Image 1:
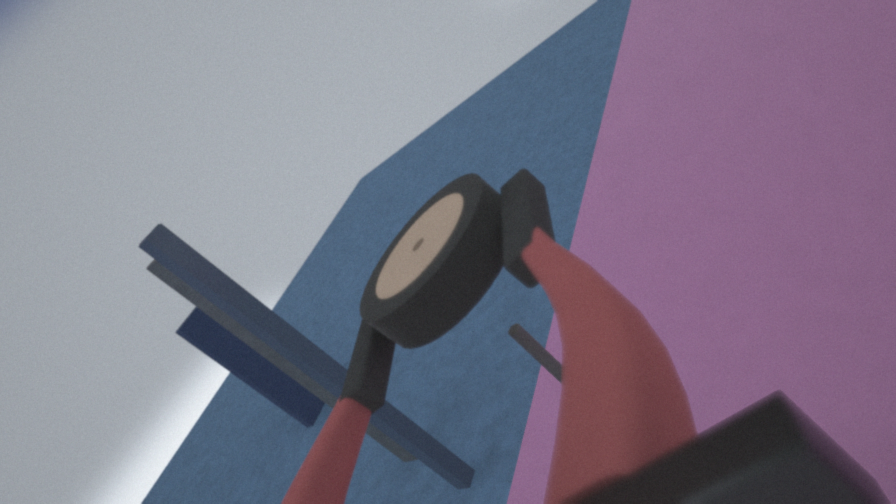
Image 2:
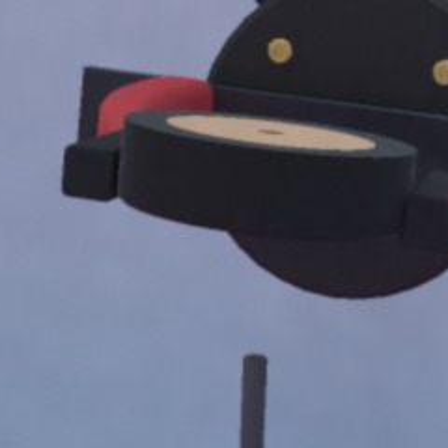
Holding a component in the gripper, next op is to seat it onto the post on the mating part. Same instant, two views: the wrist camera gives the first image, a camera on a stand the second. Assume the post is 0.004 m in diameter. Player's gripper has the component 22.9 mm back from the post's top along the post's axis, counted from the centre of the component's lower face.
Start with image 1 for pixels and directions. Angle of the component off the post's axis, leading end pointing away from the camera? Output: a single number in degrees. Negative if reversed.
-1
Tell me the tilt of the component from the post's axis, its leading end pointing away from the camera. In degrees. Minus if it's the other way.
-1
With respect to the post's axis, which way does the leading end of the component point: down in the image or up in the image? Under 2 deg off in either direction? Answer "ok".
Up
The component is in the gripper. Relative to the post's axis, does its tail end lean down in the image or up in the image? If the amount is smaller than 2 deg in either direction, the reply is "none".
Down
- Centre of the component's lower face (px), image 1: (455, 274)
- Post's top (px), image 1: (513, 328)
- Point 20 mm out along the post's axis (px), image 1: (463, 281)
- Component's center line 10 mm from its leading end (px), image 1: (425, 250)
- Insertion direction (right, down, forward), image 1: [0.68, 0.65, 0.35]
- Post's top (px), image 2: (255, 356)
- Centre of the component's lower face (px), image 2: (261, 213)
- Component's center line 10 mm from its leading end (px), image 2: (269, 149)
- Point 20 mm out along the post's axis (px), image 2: (260, 232)
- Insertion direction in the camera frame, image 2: [-0.04, 0.95, 0.30]
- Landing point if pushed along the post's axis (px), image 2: (255, 356)
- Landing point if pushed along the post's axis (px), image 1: (513, 328)
